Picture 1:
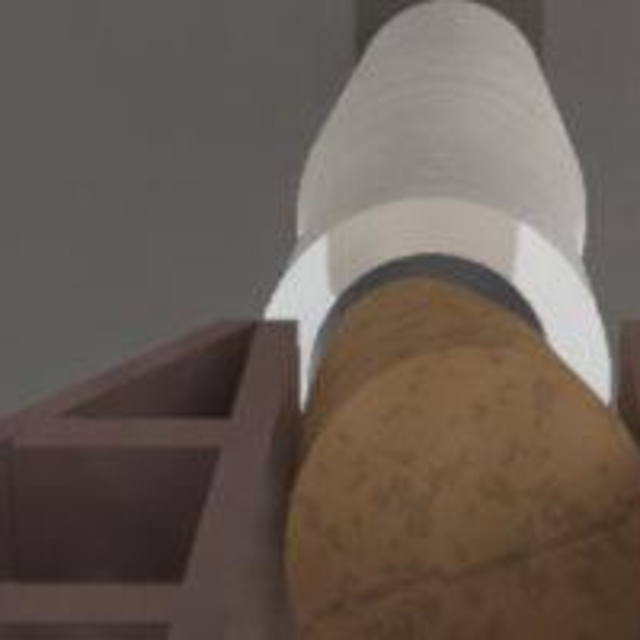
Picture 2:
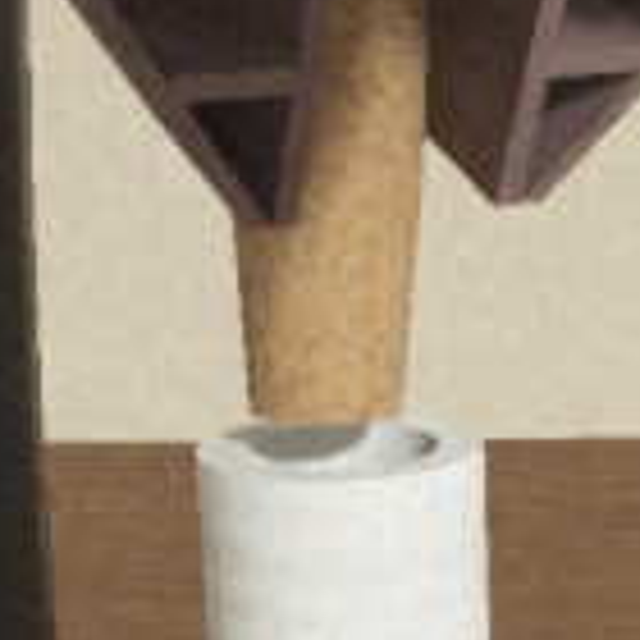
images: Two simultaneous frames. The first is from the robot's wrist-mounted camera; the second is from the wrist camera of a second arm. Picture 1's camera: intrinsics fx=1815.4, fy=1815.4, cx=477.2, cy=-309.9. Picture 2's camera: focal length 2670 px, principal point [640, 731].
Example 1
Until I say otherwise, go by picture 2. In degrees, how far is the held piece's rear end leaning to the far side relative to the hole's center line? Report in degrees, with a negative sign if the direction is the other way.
6
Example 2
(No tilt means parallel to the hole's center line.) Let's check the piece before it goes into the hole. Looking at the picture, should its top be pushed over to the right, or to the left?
Left
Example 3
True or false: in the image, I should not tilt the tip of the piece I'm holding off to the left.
True
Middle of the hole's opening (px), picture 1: [431, 380]
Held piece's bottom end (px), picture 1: [418, 377]
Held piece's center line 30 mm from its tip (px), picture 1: [471, 537]
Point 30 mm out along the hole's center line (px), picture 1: [417, 606]
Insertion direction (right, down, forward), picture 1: [-0.01, 0.10, 0.99]
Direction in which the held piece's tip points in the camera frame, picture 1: [-0.10, 0.18, 0.98]
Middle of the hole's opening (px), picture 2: [340, 445]
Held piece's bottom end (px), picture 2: [325, 413]
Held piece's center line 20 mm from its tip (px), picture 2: [325, 103]
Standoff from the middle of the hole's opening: 2 mm
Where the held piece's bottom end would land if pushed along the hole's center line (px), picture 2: [327, 444]
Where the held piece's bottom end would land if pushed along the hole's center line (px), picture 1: [419, 366]
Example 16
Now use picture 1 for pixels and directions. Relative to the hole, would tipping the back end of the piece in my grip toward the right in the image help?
No
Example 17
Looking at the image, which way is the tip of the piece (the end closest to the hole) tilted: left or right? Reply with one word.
left
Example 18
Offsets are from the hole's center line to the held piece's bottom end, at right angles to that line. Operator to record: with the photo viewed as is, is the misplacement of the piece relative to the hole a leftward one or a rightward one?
Leftward
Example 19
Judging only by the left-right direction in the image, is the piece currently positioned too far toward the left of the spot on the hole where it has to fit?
Yes
